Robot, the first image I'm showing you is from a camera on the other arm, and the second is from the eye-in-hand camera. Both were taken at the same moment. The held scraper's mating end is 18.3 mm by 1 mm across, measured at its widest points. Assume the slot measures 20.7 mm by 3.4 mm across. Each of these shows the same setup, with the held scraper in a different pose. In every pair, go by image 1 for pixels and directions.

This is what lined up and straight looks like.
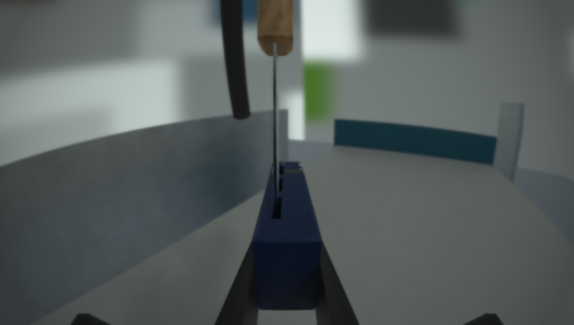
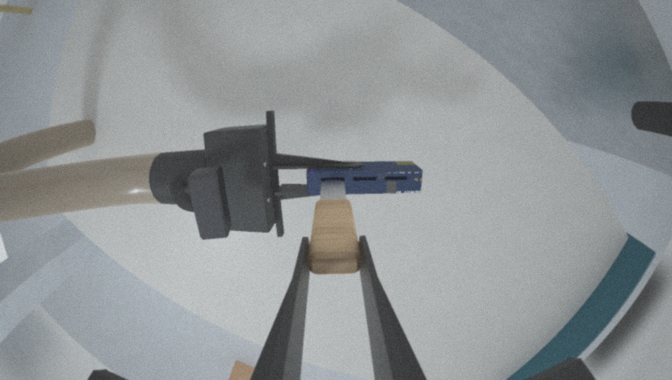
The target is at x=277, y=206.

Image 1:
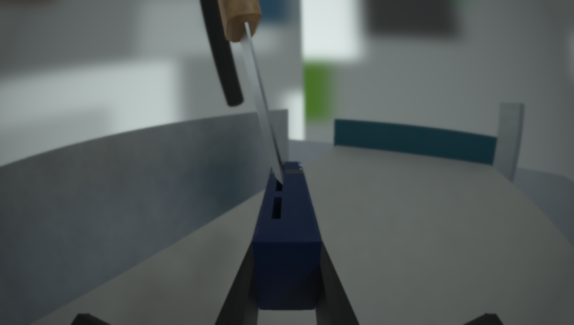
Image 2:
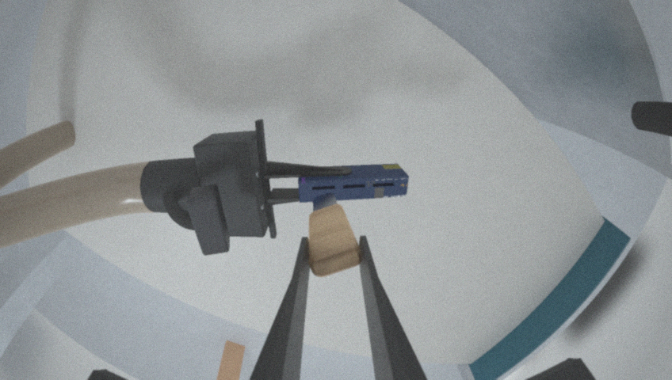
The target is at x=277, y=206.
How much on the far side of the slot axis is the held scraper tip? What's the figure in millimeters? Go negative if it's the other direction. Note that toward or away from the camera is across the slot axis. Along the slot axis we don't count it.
-1.6
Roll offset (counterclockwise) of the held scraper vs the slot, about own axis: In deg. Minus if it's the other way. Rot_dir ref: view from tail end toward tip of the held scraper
+16
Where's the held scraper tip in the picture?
x=279, y=181
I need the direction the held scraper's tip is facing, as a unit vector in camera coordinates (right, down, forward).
[0.23, 0.95, 0.23]

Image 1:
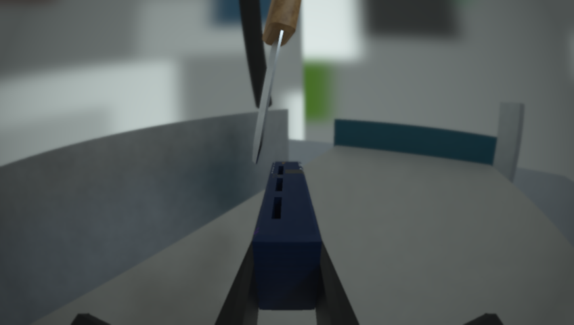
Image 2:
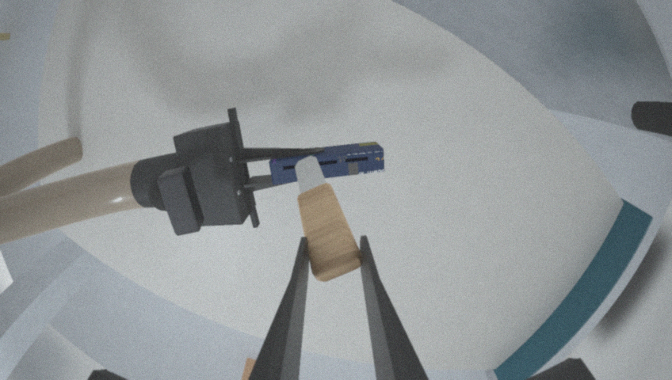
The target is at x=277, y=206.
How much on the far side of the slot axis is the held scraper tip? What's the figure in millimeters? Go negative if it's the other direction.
+12.3
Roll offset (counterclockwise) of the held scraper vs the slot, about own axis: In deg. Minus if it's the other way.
+16
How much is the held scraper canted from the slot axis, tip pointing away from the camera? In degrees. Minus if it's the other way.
-8
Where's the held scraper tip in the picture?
x=254, y=162
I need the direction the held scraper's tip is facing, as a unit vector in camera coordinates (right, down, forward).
[-0.17, 0.98, 0.08]

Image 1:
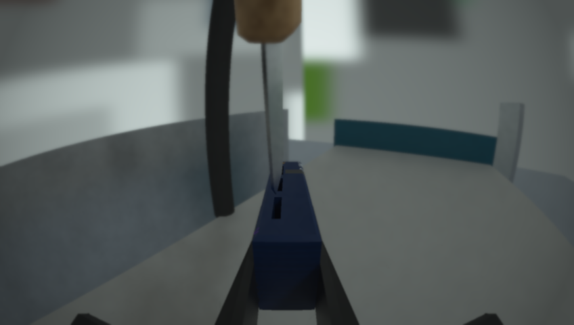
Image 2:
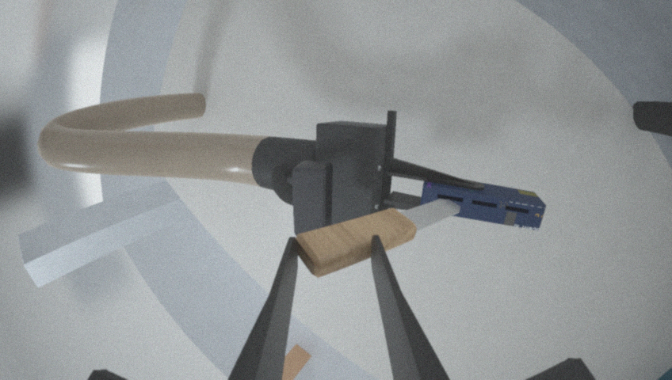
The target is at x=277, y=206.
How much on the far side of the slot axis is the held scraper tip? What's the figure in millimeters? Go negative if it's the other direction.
+3.6
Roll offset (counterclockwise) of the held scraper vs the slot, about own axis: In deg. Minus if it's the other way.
-10
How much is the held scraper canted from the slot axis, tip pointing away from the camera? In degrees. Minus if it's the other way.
+32
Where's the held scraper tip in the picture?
x=278, y=183
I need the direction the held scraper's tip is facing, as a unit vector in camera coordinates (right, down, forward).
[0.00, 0.69, 0.72]

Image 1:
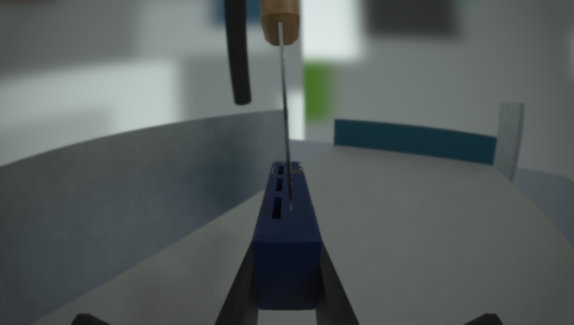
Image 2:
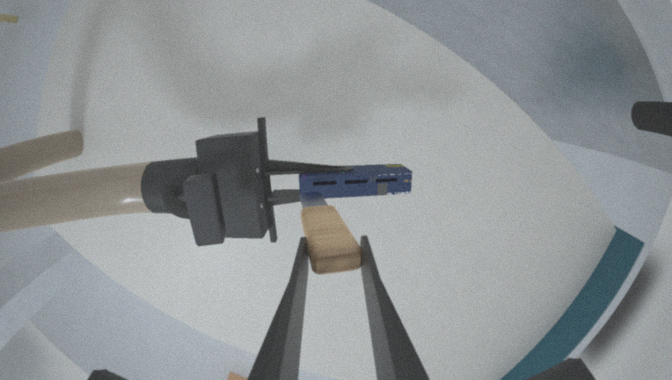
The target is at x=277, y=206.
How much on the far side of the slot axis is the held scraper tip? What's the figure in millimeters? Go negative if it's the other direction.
-13.8
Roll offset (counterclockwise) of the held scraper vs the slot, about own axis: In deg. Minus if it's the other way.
-1
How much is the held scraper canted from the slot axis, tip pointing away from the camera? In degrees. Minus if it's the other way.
-7
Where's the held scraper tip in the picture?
x=291, y=205
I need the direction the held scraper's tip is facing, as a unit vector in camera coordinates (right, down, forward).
[0.06, 0.99, 0.12]

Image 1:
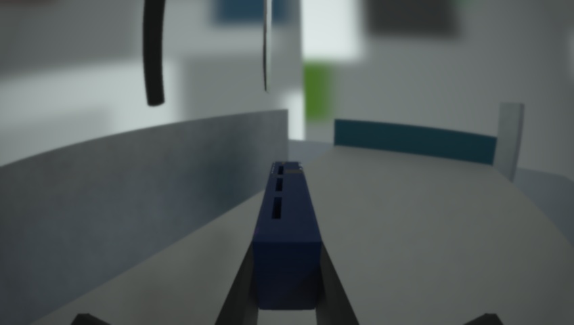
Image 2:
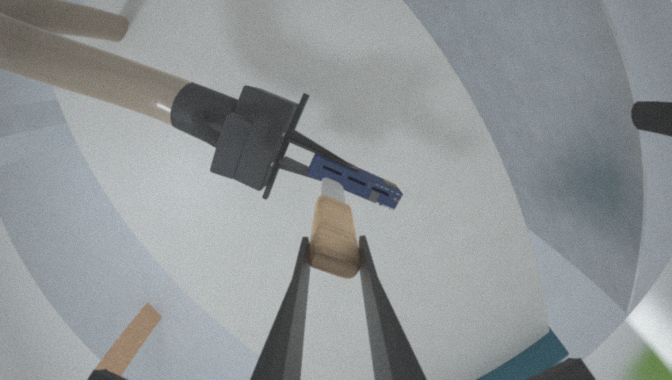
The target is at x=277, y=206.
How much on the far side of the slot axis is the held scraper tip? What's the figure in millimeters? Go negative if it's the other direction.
-1.1
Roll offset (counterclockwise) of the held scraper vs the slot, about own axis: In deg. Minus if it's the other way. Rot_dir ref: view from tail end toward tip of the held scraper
0
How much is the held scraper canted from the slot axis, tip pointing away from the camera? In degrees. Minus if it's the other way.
0
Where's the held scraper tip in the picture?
x=267, y=92
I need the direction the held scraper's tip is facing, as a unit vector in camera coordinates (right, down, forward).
[0.00, 0.97, 0.23]
